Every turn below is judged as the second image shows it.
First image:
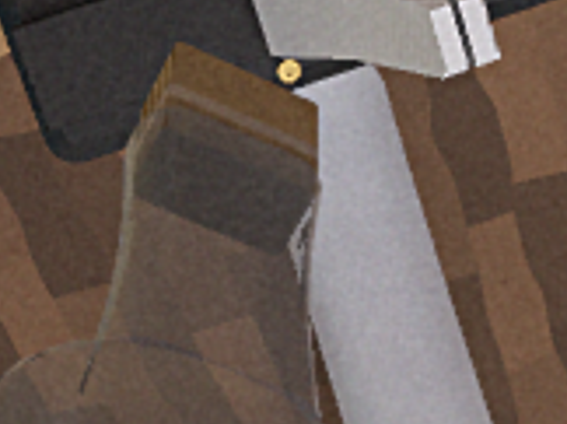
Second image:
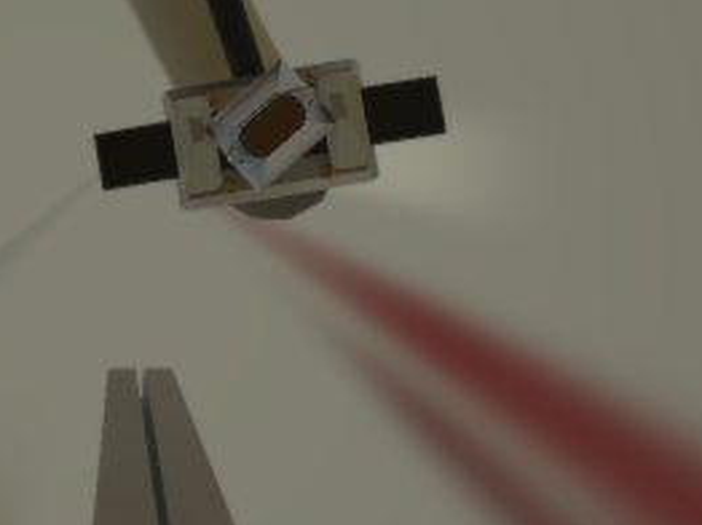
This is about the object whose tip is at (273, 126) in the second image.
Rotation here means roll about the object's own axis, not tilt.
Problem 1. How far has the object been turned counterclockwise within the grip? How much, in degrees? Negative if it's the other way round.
+31
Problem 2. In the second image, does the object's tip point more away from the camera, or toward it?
Toward
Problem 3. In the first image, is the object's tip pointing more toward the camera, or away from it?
Away
